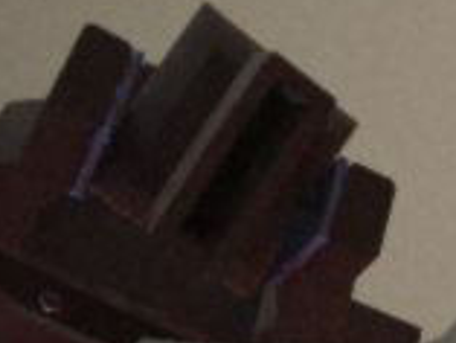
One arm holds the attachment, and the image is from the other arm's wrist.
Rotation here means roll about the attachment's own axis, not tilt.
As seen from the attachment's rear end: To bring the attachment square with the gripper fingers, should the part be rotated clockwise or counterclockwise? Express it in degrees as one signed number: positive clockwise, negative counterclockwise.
+10
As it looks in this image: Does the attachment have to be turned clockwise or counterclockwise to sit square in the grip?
counterclockwise
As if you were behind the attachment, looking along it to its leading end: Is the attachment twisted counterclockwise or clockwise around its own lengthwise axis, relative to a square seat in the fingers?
counterclockwise
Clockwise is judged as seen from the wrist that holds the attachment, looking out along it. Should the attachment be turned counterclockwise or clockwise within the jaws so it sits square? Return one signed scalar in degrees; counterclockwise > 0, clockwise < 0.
-10
